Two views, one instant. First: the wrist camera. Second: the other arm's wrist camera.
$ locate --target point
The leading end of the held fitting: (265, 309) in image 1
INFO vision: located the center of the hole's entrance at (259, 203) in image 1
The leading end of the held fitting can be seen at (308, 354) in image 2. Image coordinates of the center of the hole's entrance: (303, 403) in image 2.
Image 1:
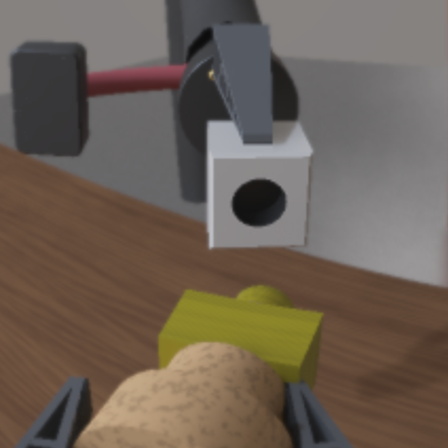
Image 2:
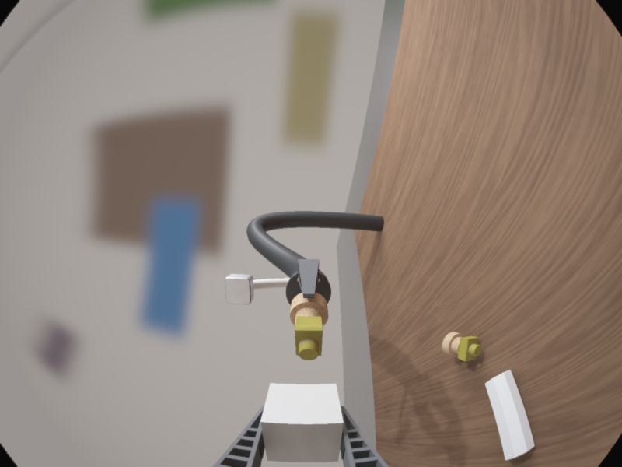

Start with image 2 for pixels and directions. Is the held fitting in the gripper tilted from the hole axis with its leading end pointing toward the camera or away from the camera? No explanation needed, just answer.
away
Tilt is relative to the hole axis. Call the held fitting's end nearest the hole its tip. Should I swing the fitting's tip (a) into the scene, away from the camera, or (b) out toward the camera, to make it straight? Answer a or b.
b
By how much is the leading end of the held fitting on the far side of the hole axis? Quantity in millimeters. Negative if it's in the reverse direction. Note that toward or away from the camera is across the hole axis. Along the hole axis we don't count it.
-3.3
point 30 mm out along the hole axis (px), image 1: (268, 248)
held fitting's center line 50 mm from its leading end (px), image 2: (309, 314)
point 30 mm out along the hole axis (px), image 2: (303, 376)
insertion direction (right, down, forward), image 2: [0.00, 0.00, -1.00]
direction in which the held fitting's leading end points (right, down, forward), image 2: [-0.01, 0.36, -0.93]
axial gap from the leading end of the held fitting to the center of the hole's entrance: 56.1 mm
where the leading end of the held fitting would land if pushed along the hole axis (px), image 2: (308, 399)
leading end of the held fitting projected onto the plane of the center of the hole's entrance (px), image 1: (248, 212)
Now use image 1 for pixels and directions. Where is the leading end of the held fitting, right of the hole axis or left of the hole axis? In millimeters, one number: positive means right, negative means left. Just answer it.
-3.9
